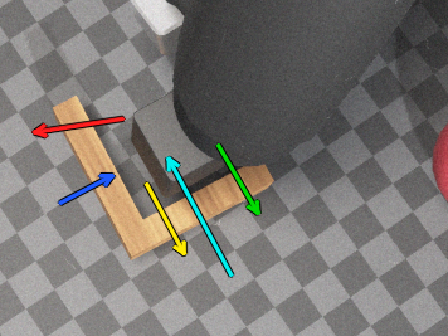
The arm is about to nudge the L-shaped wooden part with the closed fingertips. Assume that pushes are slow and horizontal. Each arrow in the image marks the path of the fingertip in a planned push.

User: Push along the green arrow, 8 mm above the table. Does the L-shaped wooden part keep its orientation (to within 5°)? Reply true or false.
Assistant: false
